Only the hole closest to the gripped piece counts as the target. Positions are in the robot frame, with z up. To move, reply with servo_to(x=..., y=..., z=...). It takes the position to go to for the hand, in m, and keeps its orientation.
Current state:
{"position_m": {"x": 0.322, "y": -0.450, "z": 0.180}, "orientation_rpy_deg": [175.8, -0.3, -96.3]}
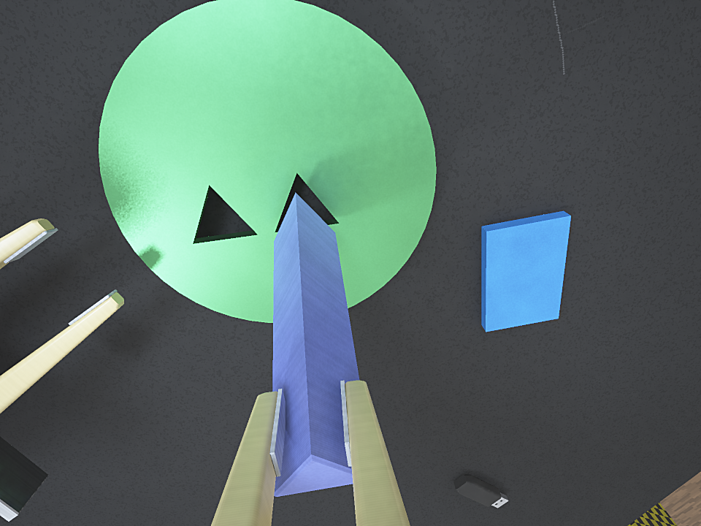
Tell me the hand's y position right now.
-0.450

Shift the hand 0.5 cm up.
servo_to(x=0.322, y=-0.450, z=0.185)
